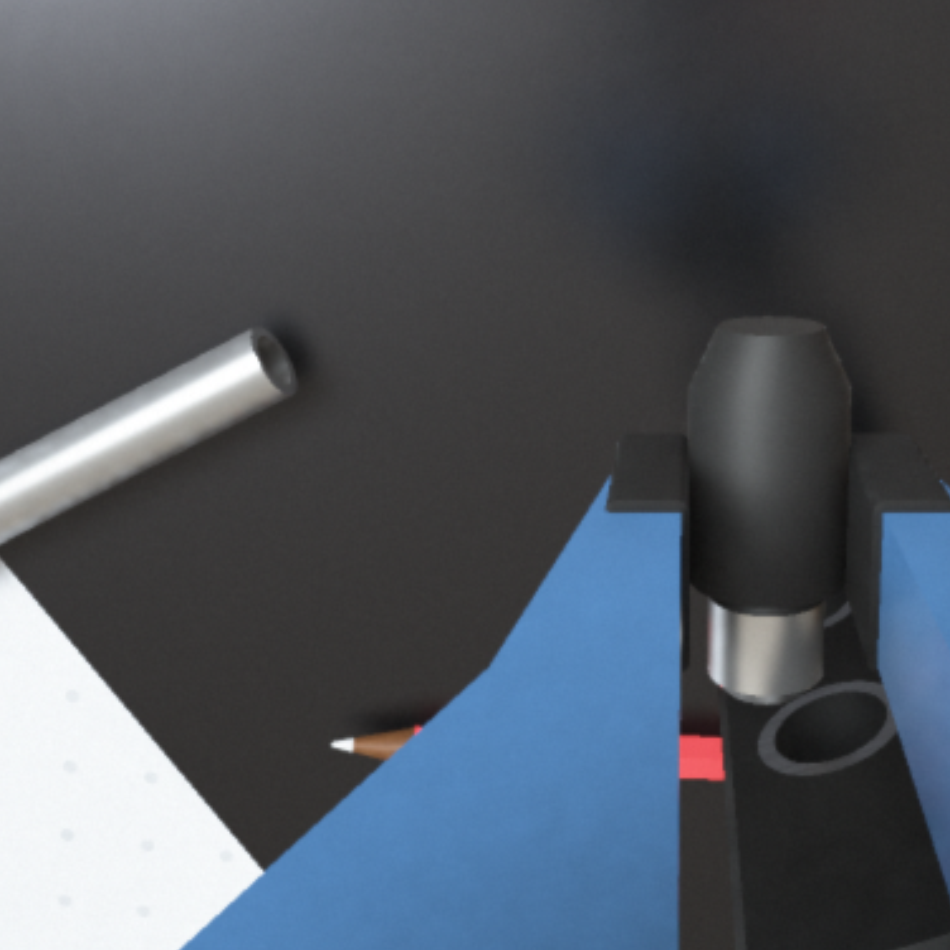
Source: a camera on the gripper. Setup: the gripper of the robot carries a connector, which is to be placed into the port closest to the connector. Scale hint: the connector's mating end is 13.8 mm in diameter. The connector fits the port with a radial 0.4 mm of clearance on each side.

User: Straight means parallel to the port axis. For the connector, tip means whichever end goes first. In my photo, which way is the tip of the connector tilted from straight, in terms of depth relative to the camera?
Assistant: Toward the camera

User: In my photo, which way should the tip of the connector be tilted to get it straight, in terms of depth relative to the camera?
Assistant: Away from the camera

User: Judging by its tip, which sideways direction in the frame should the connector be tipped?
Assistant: Right

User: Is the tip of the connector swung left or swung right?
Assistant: It's swung left.

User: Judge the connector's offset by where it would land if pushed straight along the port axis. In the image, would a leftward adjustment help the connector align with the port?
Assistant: No

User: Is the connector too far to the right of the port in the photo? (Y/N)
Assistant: N

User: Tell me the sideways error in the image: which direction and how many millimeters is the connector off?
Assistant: Left, 6 mm
